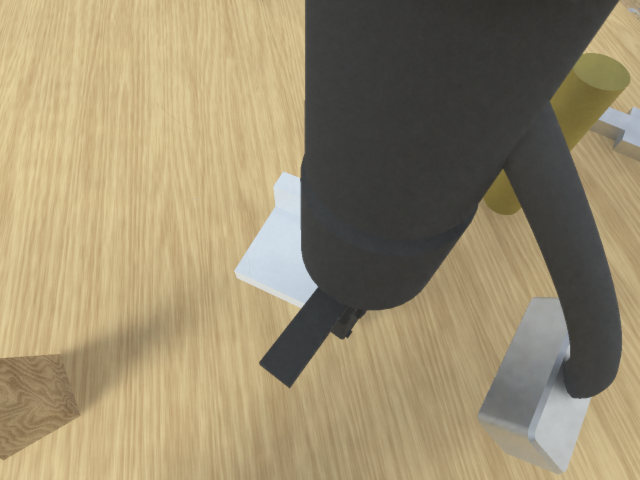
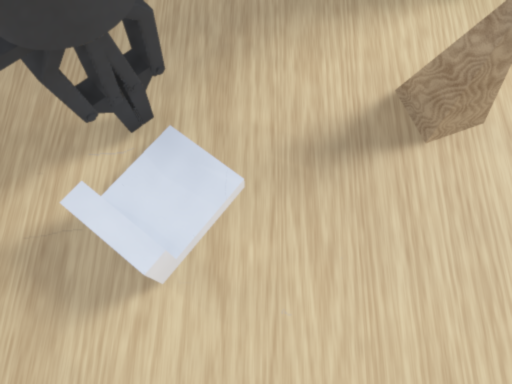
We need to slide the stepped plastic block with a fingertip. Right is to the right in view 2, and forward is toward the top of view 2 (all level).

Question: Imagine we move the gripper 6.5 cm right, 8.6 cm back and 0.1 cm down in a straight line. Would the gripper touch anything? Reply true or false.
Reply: true
